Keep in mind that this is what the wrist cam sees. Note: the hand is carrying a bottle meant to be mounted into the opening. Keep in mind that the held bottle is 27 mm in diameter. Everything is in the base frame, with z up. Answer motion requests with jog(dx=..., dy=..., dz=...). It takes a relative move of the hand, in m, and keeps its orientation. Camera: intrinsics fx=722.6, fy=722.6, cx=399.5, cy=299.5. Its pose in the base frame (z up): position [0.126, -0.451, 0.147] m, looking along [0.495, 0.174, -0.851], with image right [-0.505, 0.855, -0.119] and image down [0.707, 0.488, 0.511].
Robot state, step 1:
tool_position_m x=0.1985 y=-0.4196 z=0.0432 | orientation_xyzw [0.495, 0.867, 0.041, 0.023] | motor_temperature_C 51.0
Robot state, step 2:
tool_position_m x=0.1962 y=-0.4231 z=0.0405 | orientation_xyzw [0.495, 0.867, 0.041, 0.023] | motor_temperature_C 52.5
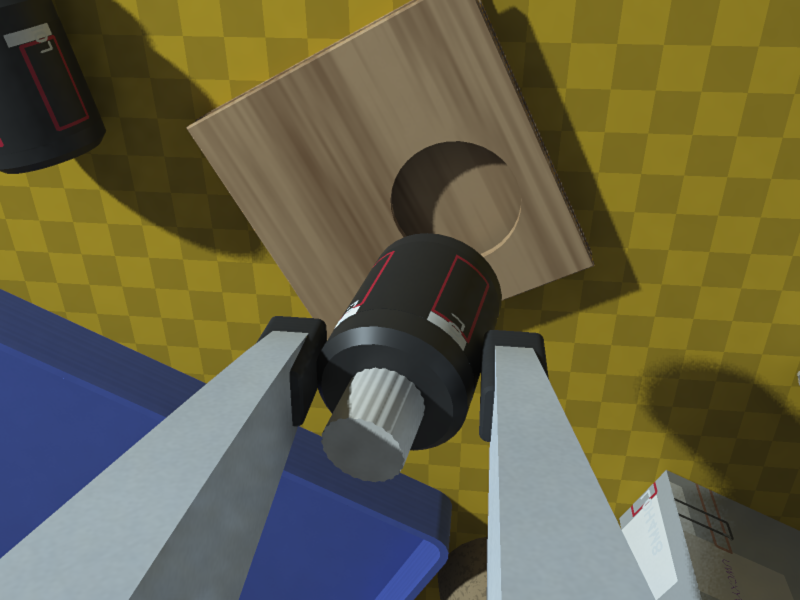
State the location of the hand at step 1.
x=0.1985 y=-0.4196 z=0.0432
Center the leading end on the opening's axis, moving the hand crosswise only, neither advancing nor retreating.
jog(dx=-0.0047, dy=-0.0009, dz=0.0000)
